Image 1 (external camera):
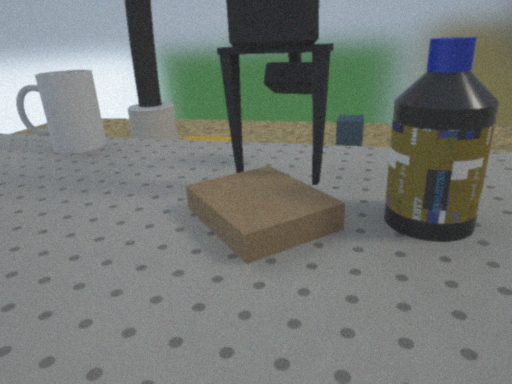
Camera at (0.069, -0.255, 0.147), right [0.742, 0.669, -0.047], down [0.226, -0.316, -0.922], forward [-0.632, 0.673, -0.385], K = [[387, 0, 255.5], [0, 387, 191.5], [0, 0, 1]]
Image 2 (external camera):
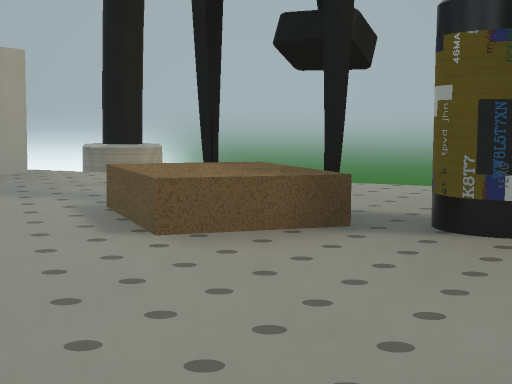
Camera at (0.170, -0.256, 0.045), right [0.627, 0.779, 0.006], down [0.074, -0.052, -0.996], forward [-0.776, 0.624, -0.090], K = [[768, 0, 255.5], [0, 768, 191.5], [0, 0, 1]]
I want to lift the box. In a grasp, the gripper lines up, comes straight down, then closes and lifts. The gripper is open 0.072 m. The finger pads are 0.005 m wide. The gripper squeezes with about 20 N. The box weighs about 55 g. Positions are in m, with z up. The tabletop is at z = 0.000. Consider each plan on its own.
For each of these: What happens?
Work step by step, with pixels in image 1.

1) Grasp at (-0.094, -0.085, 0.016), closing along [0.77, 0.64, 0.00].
Open fingertips: (203, 236) and (307, 234)
Their height above the table: 0.016 m
Way in: clear.
The fingers overlap it by 0.007 m from their tips.
They meet a corner or a slope.
That's too steep for friction to hold.
Answer: It slips out as the fingers close.

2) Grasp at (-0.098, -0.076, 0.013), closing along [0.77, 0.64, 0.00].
Open fingertips: (208, 234) and (308, 232)
Their height above the table: 0.013 m
Way in: clear.
The fingers overlap it by 0.010 m from their tips.
They meet a corner or a slope.
That's too steep for friction to hold.
Answer: It slips out as the fingers close.
